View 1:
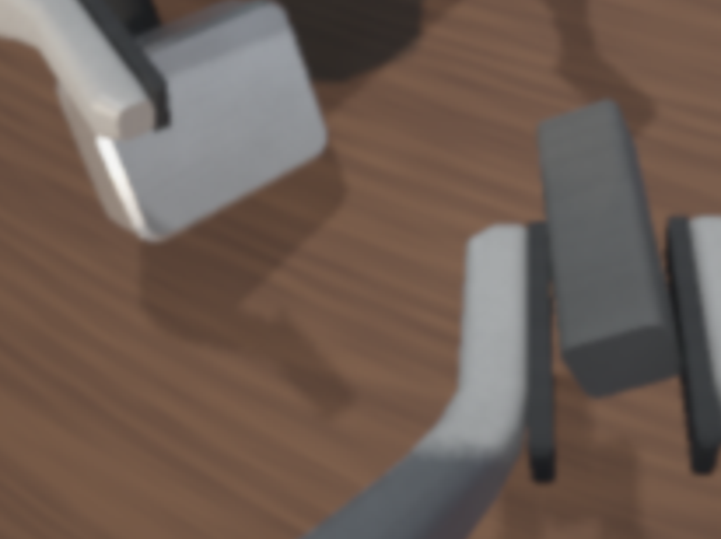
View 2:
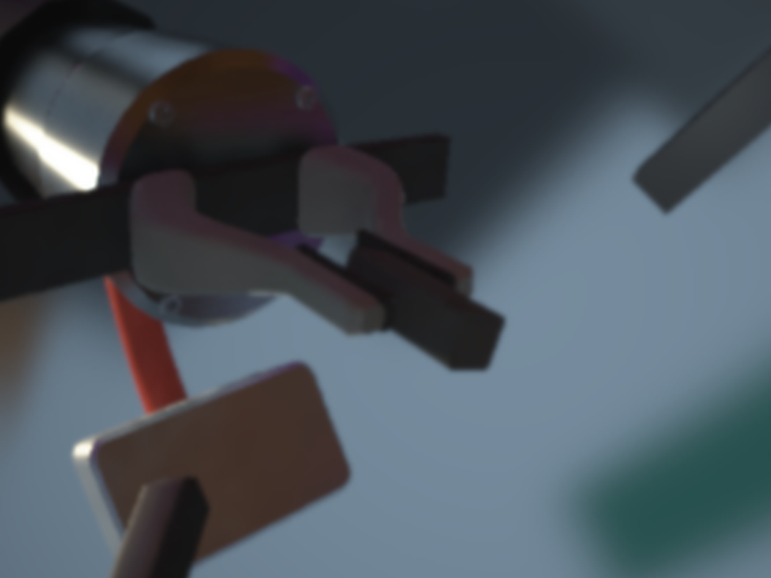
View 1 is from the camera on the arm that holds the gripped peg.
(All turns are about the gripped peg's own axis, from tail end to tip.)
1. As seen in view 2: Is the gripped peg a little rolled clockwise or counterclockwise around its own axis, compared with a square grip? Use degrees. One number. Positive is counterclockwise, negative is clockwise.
-18.6
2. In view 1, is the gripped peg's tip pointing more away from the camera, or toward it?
away
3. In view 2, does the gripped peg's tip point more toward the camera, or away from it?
toward
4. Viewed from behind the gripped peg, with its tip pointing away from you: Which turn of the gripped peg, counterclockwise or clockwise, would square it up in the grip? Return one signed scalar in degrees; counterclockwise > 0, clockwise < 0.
-18.6
